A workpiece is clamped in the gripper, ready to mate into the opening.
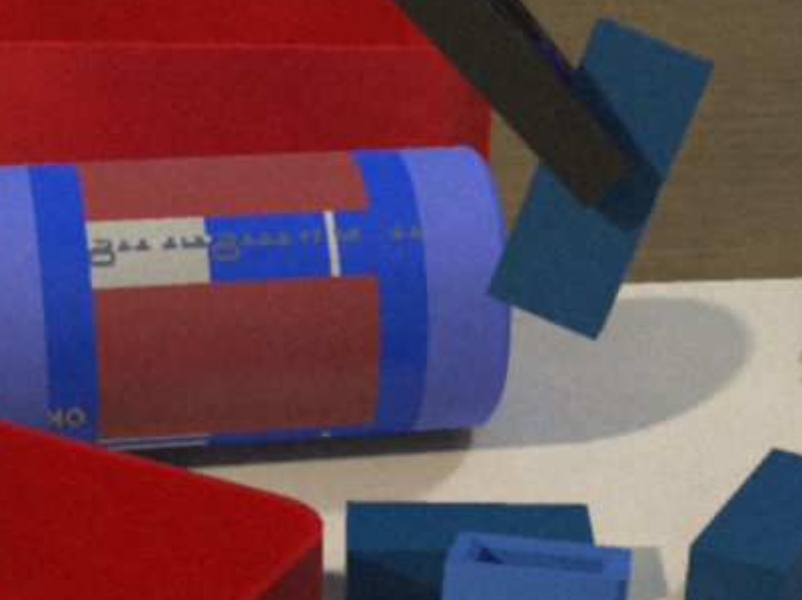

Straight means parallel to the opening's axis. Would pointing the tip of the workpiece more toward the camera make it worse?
No

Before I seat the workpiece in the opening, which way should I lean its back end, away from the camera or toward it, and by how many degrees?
Away from the camera, by 2.2 degrees.

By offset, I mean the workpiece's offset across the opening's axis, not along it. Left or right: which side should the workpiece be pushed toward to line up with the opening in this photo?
right

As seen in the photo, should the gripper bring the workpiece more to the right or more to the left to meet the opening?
It should bring it more to the right.

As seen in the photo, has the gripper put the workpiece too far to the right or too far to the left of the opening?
It has put it too far to the left.

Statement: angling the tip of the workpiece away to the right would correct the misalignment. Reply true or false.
true
